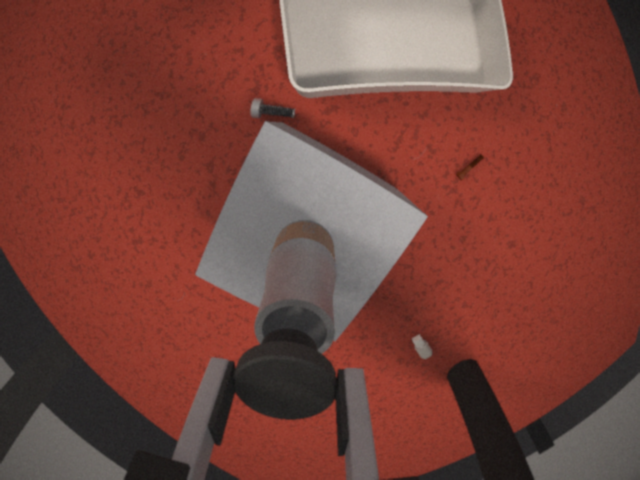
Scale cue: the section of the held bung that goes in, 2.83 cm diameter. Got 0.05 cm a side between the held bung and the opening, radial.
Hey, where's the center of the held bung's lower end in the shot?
(289, 350)
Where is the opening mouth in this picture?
(294, 332)
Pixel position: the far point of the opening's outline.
(291, 355)
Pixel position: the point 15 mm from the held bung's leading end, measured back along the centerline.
(286, 375)
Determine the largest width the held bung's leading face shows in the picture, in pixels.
57
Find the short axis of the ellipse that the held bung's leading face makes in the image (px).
40
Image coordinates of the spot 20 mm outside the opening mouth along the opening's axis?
(290, 364)
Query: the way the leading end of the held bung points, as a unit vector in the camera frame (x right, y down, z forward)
[0.00, -0.38, 0.93]
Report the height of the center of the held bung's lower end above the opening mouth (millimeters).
7
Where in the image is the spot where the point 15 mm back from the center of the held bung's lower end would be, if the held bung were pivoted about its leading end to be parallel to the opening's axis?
(285, 375)
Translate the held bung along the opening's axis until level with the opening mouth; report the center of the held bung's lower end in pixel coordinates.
(290, 340)
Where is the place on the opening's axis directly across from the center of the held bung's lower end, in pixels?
(293, 342)
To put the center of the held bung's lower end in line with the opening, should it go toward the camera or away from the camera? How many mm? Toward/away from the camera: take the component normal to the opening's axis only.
5 mm toward
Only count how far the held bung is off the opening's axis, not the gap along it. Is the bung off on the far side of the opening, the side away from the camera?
Yes
